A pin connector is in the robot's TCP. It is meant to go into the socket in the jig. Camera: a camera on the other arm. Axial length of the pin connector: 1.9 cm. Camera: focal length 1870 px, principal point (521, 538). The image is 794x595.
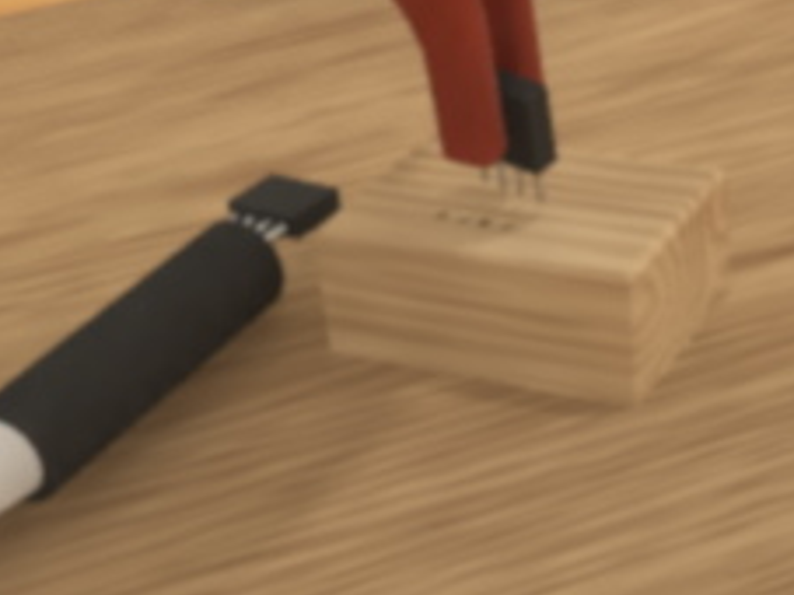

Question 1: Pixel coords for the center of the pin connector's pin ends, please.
(513, 190)

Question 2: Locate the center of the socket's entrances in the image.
(473, 220)

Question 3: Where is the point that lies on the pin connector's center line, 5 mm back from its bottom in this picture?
(509, 161)

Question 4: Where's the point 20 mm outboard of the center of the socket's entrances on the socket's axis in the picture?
(459, 88)

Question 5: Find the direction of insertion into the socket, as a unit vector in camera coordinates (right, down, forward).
[0.08, 0.81, 0.58]

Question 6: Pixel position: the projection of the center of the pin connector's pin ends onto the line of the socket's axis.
(471, 204)

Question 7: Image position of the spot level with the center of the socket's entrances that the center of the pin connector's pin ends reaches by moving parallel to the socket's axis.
(515, 206)

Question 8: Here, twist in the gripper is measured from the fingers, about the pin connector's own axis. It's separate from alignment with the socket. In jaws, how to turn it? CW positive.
-15°

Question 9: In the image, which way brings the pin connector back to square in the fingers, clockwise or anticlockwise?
anticlockwise

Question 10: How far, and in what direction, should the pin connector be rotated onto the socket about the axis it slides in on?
15 degrees counterclockwise

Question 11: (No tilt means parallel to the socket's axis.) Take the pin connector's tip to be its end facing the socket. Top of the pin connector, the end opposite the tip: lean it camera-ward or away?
Away

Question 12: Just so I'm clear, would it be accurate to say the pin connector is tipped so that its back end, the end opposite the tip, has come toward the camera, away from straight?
Yes

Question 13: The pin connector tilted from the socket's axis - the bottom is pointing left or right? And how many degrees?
right, 3°

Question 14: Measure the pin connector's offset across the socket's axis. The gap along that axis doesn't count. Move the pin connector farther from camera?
No

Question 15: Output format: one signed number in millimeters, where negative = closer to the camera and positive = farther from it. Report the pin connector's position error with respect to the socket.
3.2
